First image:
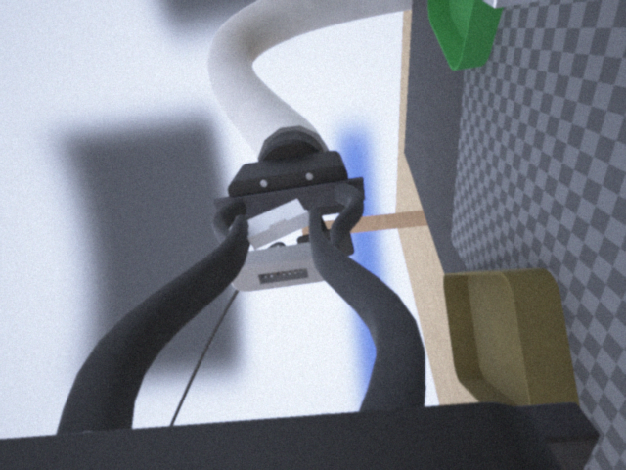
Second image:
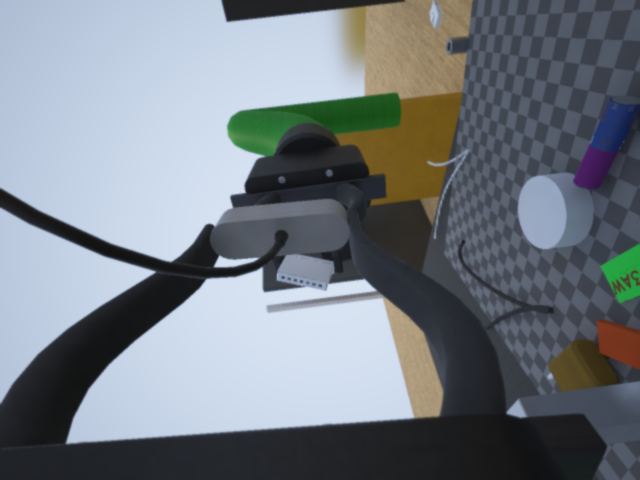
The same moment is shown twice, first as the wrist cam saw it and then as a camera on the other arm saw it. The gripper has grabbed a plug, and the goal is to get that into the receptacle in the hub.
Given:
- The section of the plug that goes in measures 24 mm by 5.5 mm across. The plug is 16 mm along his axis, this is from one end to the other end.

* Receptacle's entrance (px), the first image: x=283, y=276
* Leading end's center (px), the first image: x=274, y=214
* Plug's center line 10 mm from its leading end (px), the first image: x=278, y=224
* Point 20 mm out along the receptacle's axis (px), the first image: x=280, y=301
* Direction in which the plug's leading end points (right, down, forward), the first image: [-0.27, -0.45, 0.85]
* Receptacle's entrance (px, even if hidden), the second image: x=285, y=218
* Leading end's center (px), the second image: x=301, y=281
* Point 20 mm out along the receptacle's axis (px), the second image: x=288, y=201
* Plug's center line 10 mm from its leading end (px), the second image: x=307, y=269
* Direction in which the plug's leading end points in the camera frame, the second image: [-0.22, 0.52, -0.82]
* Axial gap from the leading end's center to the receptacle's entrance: 0.0030 m
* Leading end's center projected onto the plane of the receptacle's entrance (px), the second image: x=301, y=285
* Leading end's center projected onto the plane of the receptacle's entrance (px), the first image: x=274, y=212

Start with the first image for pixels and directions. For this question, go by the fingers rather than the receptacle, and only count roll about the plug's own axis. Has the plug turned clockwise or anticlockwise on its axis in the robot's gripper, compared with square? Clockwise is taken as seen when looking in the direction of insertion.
Anticlockwise

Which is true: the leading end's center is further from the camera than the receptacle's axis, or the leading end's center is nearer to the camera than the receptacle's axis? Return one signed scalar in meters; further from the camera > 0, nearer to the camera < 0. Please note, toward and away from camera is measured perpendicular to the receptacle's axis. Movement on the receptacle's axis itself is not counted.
-0.0328

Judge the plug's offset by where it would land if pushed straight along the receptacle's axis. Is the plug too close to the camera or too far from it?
Too close

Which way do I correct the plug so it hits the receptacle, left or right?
right

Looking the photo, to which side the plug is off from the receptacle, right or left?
Left

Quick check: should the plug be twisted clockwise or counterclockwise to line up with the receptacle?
clockwise

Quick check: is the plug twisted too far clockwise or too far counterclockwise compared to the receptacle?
counterclockwise

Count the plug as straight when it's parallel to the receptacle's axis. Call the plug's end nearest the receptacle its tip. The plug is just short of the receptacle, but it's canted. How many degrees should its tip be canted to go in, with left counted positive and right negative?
-14°

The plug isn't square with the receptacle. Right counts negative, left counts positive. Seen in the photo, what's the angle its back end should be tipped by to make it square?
14°
